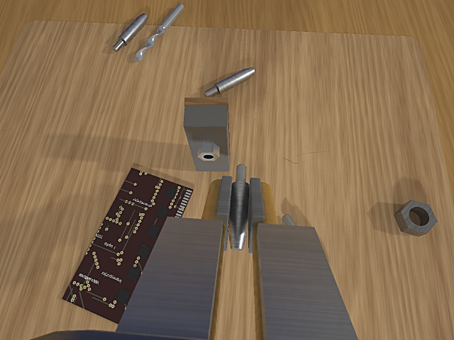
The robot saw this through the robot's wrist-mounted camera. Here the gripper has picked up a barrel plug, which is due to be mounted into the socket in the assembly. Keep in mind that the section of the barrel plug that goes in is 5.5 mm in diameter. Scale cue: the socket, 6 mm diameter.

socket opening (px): [208, 156]
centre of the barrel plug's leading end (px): [241, 165]
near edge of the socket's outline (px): [208, 154]
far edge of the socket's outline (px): [208, 158]
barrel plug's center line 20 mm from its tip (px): [239, 201]
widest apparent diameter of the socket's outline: 10 px
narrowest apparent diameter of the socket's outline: 4 px
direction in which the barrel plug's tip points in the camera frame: [0.07, -0.91, 0.41]
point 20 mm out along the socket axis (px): [207, 188]
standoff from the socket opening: 11.9 mm
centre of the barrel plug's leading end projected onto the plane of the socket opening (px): [241, 145]
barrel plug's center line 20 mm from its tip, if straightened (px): [241, 201]

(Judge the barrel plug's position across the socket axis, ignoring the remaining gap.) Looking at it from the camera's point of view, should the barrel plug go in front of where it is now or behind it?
behind

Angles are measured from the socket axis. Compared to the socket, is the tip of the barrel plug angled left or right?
Right.
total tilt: 3°
